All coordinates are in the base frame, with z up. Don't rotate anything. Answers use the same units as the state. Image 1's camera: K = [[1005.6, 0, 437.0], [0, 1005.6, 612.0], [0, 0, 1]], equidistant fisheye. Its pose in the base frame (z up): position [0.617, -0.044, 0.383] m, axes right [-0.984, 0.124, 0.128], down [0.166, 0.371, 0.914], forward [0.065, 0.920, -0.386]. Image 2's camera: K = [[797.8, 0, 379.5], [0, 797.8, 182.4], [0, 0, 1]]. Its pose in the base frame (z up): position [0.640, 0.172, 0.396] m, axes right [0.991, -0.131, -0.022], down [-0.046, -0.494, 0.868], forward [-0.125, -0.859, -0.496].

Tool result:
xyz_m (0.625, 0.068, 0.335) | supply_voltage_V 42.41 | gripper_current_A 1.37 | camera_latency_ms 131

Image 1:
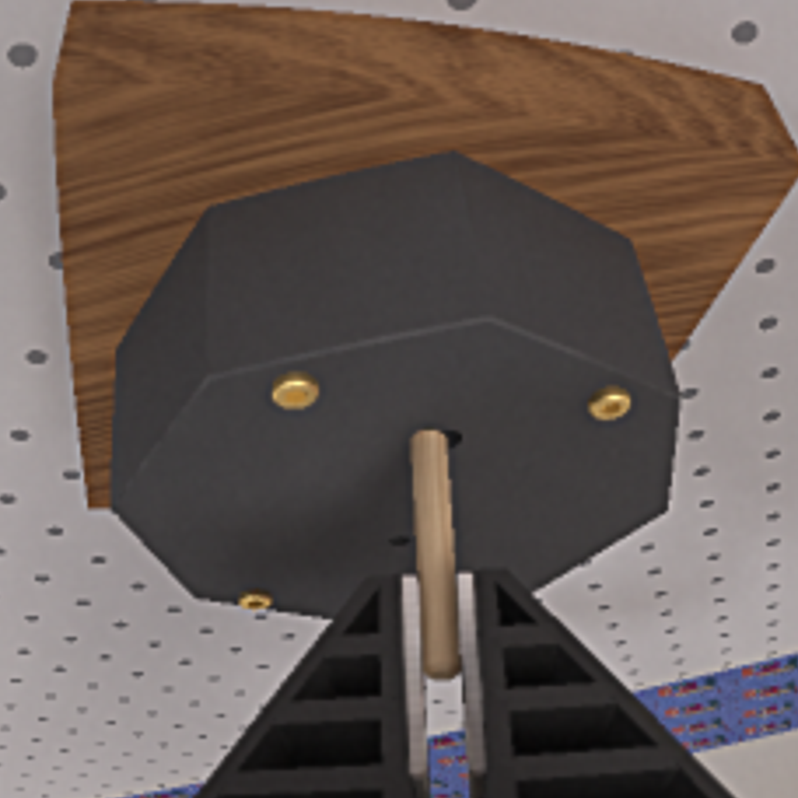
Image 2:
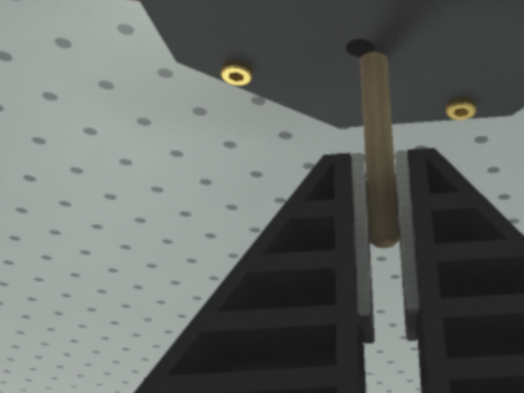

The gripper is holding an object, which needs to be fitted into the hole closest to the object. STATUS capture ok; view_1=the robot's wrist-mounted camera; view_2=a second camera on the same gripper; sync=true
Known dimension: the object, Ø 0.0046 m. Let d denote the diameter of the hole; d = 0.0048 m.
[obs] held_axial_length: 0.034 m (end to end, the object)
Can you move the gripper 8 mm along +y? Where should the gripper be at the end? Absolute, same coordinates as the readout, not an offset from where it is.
(0.625, 0.076, 0.335)

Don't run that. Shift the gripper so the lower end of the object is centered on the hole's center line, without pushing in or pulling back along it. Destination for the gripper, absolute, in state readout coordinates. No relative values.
(0.623, 0.070, 0.335)
